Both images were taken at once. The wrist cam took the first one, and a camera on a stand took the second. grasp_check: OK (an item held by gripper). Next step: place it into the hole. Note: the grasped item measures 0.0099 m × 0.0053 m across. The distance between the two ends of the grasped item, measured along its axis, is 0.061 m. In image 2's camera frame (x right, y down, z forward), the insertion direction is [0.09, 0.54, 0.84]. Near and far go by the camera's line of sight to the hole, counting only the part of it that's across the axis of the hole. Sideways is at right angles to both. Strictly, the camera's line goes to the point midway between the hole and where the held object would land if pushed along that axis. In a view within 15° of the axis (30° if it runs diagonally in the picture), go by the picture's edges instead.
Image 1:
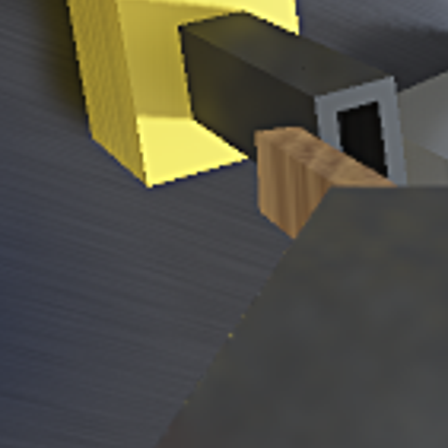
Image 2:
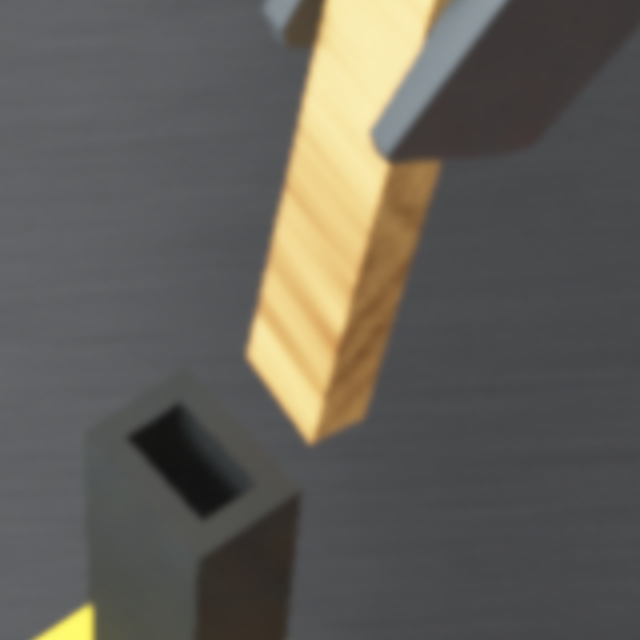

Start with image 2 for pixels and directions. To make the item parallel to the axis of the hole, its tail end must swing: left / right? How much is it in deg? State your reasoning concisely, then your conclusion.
Tip at (304, 390)
50 mm back along its center line: (403, 13)
If it were straight, that would be at (341, 9)
The difference has a component of 61.8 px right
At about 14.54 px/mm, that's 61.8 / 14.54 = 4.3 mm
Its tail end leans asin(4.3 / 50) = 5° that way, so its tip points left
So: Left, 5°
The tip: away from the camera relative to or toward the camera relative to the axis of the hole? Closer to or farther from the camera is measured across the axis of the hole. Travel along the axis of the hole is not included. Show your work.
Image 2: tip at (304, 390), hole at (191, 460)
Image 1: tip at (277, 167), hole at (362, 145)
Let g be the gap along the axis, d the offset away from image 2's camera, and s the offset to the right in image 2
s ≈ 9.2 mm
In image 2 it looks 6.4 mm out along the axis: 0.51 g + 0.86 d - 0.03 s = 6.4
In image 1 it looks 7.4 mm across the axis (down is positive): 1.0 d - 0.02 s = 7.4
Solving: g = 0.3 mm, d = 7.6 mm
So: Away
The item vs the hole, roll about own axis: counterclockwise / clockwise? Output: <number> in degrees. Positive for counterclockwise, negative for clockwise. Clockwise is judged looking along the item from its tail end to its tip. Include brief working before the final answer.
Across its tip, its midline runs from (276, 352) to (332, 428)
Matched to the hole, that would run from (272, 354) to (337, 426)
So it's rolled about 7° clockwise
So: -7
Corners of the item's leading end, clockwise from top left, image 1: (259, 135), (292, 130), (295, 199), (262, 205)
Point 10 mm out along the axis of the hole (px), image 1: (398, 165)
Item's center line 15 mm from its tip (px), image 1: (319, 197)
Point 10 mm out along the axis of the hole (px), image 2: (193, 398)
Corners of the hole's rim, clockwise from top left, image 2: (125, 437), (180, 401), (258, 485), (202, 522)
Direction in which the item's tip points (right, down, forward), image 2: [0.01, 0.54, 0.84]
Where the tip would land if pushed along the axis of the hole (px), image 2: (304, 393)
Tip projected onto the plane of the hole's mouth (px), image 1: (275, 166)
